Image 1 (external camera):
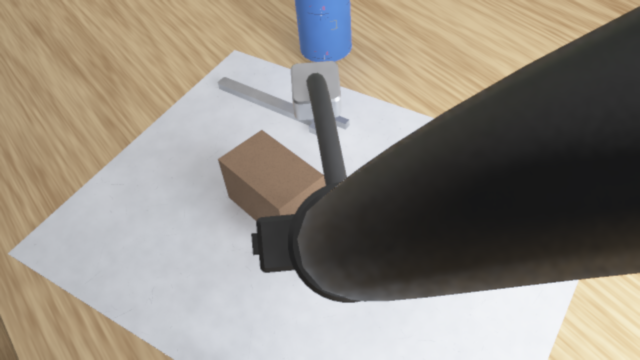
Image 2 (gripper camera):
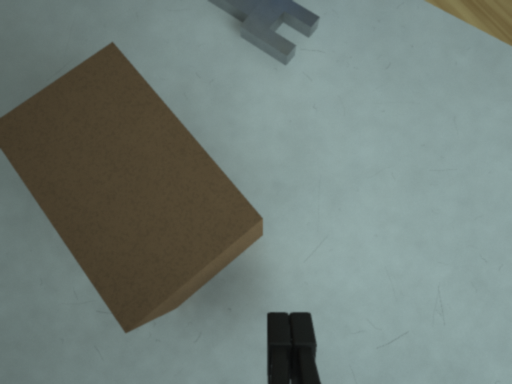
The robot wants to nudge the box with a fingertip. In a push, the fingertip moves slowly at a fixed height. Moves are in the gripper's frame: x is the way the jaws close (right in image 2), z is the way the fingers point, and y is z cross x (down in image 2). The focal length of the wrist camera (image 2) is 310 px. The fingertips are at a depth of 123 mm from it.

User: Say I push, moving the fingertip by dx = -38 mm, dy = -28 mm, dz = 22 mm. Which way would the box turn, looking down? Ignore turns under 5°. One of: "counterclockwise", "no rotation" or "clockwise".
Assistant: no rotation
